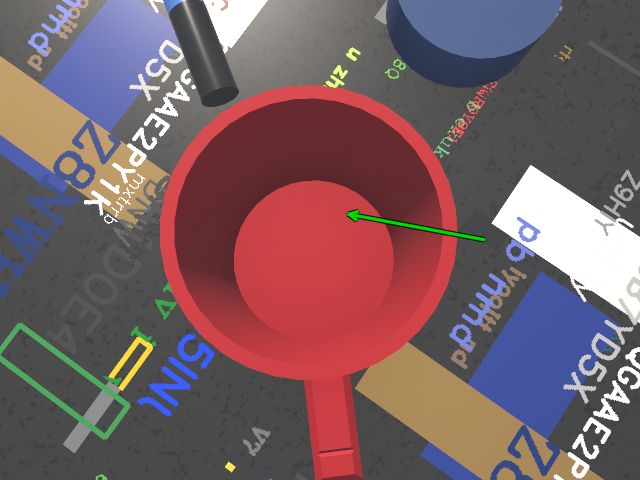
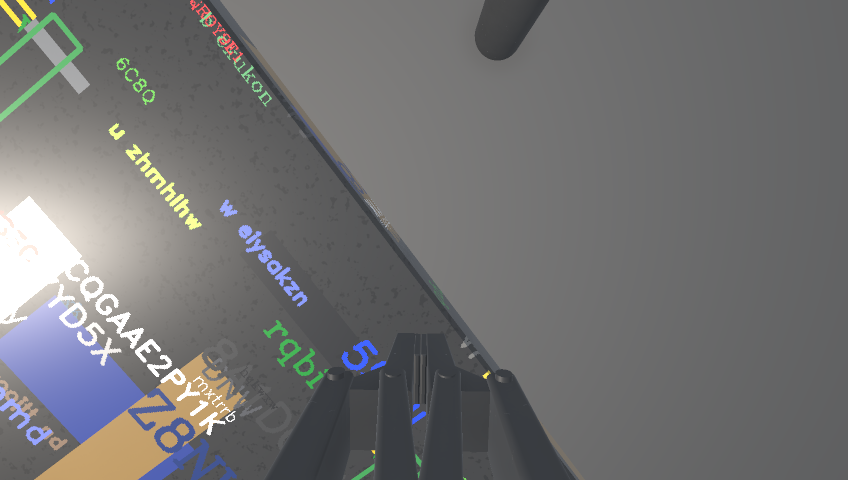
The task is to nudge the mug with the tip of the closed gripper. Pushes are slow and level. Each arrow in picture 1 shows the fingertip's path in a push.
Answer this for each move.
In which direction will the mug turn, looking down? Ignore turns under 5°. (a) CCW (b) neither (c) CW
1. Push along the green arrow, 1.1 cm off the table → a
